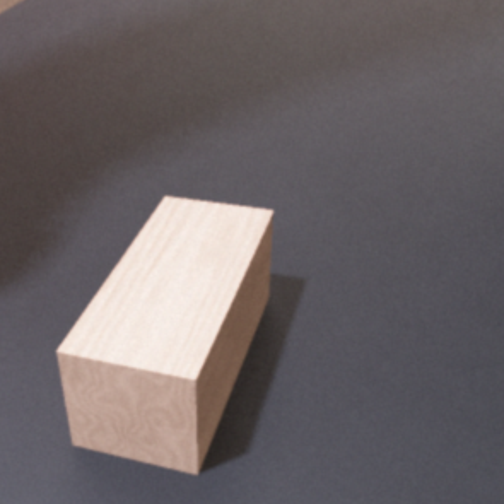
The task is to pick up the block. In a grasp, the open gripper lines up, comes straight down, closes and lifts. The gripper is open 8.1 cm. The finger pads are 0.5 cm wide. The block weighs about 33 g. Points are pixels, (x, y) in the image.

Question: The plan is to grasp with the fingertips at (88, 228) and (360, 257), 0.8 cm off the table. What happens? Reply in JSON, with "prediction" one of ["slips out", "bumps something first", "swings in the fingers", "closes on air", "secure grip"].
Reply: {"prediction": "closes on air"}
